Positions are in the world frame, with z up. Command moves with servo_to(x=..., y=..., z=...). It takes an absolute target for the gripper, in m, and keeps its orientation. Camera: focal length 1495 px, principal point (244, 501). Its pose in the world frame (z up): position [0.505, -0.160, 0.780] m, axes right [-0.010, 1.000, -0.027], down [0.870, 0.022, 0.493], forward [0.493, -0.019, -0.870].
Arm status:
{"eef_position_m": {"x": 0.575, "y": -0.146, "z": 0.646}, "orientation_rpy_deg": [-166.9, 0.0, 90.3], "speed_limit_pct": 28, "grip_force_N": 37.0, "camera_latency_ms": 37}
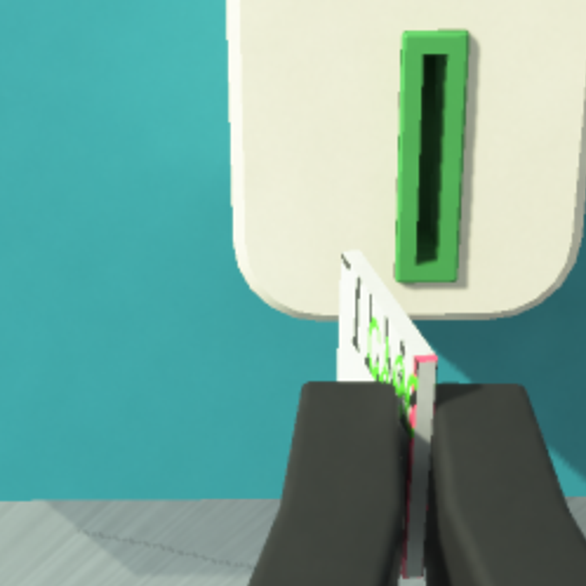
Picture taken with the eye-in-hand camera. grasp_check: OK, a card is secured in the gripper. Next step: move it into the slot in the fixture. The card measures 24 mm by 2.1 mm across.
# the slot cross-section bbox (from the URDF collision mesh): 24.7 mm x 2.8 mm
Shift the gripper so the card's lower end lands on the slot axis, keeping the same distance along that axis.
servo_to(x=0.555, y=-0.137, z=0.646)

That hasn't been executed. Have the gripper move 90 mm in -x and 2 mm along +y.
servo_to(x=0.485, y=-0.144, z=0.646)

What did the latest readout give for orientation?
[-166.9, 0.0, 90.3]
